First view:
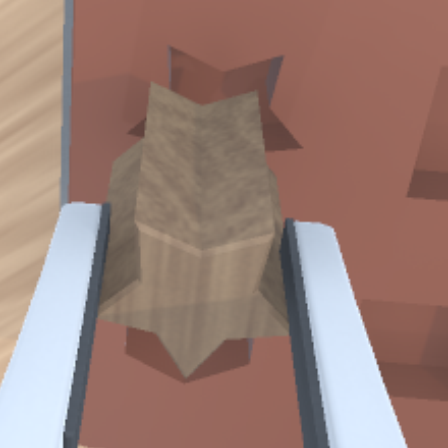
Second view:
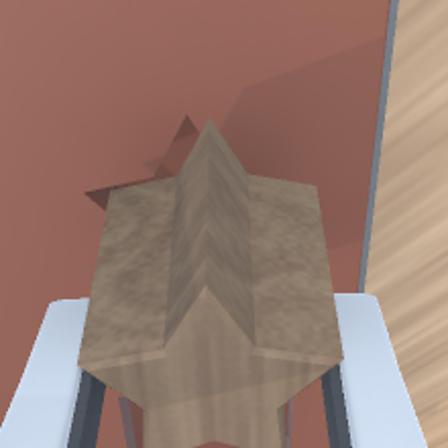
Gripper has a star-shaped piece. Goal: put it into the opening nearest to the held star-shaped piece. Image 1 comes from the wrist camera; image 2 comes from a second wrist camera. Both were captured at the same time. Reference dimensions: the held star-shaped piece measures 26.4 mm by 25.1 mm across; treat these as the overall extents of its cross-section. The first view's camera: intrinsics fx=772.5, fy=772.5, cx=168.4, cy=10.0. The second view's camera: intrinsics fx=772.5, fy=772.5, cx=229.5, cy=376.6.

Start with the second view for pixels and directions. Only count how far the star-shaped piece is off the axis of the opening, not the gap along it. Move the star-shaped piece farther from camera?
Yes
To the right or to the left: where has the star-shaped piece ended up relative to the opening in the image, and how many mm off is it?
To the right, 2.7 mm
